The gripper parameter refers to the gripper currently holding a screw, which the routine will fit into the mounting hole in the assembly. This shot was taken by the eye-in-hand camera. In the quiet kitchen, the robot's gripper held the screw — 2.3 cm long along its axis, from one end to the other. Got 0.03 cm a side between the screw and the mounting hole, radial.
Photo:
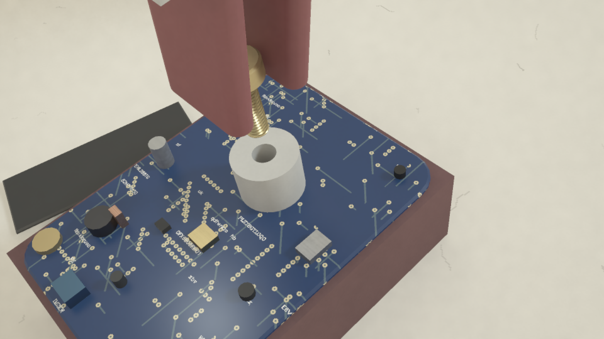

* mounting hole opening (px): [264, 153]
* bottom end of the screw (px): [257, 129]
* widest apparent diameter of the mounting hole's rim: 25 px
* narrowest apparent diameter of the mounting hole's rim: 18 px
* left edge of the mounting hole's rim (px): [251, 156]
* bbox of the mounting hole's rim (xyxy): [251, 143, 276, 162]
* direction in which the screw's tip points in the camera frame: [0.15, 0.60, 0.78]
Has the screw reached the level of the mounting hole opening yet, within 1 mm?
no
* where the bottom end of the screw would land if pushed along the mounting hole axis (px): [264, 153]
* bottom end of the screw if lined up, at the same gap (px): [257, 129]
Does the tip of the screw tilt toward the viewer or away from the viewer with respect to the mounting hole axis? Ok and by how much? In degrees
away, 1.4°
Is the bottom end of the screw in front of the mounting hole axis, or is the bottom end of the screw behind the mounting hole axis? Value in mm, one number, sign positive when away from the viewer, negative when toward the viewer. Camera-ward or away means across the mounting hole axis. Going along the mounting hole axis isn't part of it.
-0.1
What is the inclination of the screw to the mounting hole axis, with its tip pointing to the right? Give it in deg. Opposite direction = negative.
2.2
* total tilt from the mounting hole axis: 2.6°
